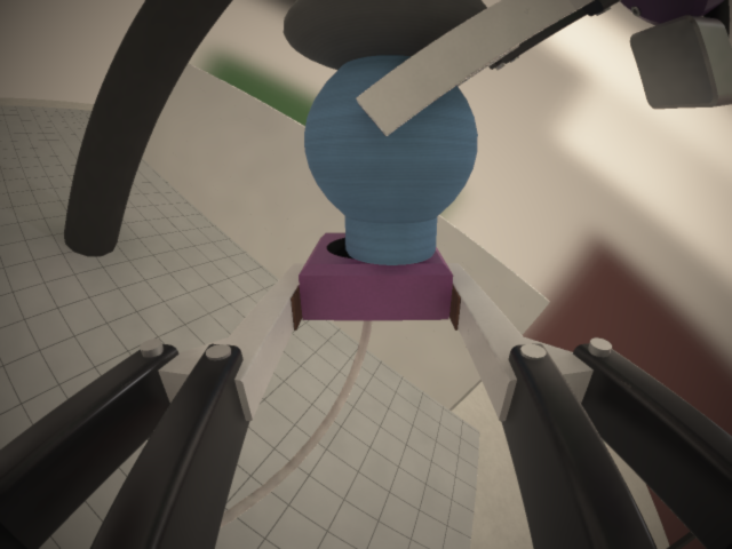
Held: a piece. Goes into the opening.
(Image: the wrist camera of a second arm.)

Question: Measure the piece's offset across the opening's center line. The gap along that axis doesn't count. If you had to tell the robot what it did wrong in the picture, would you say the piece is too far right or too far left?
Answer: I'd say it's too far right.
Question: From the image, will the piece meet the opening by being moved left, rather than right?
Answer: Yes
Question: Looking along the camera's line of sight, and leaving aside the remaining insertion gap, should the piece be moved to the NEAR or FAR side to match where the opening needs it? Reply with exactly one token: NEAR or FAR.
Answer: FAR
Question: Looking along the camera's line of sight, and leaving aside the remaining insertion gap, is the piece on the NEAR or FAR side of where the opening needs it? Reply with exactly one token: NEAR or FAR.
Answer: NEAR
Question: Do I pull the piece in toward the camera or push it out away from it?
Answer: Push it out away from the camera, 7.0 mm.
